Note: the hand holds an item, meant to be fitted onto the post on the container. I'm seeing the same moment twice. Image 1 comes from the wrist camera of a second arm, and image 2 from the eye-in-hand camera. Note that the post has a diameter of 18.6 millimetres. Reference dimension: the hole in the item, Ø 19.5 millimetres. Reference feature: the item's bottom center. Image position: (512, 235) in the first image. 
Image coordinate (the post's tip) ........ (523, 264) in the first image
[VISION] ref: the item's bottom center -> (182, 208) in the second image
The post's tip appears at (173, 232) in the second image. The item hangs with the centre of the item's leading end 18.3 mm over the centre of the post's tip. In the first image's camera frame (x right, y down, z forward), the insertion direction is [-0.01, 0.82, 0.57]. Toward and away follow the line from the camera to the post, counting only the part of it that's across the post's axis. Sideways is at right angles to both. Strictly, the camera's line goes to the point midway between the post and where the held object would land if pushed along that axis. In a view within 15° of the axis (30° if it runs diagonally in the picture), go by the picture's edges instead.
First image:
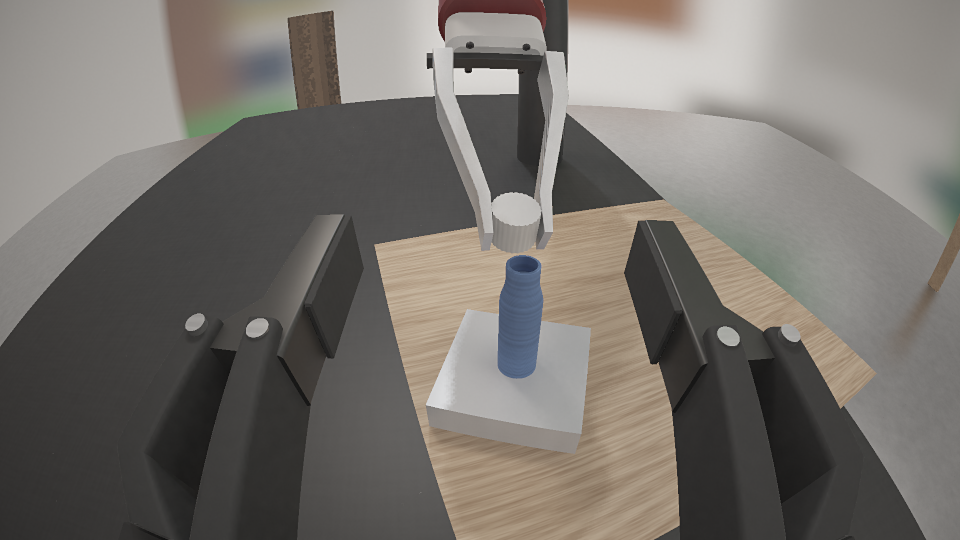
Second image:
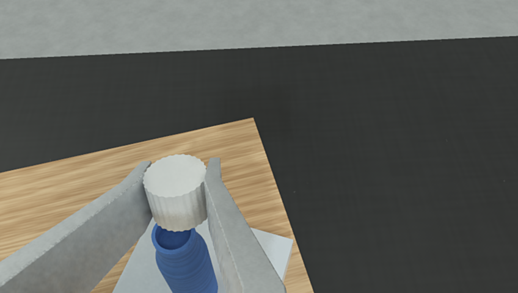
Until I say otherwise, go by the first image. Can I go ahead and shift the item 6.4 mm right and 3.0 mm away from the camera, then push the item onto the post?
No. Tilt the item's rear end 4.5 degrees left and 15.1 degrees away from the camera, pivoting on its bottom. Then make that move, and slide it straight on.
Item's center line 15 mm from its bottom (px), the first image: (515, 213)
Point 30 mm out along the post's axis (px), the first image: (526, 212)
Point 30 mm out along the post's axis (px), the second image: (158, 198)
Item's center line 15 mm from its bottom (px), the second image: (176, 180)
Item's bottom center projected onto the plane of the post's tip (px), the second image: (189, 228)
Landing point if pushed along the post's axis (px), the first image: (511, 266)
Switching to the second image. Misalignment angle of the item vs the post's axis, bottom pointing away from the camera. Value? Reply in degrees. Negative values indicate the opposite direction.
-15.1
